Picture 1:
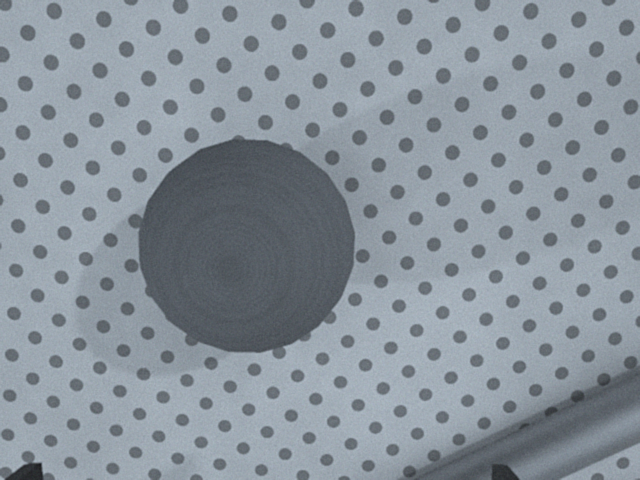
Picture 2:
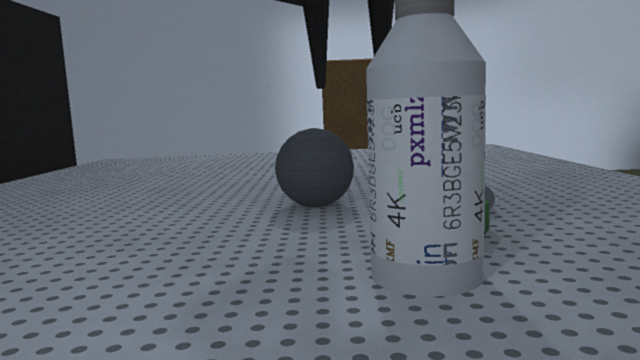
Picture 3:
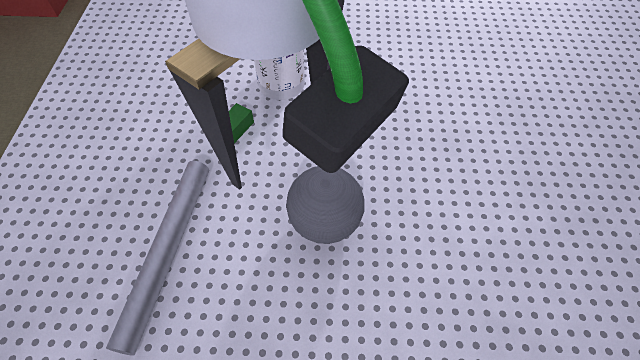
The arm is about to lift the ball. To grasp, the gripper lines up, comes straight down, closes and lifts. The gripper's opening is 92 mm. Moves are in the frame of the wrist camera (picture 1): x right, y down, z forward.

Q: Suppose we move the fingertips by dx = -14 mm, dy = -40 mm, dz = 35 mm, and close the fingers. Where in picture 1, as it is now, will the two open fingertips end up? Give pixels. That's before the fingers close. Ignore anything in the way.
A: [70, 269] and [397, 271]

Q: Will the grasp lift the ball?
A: No
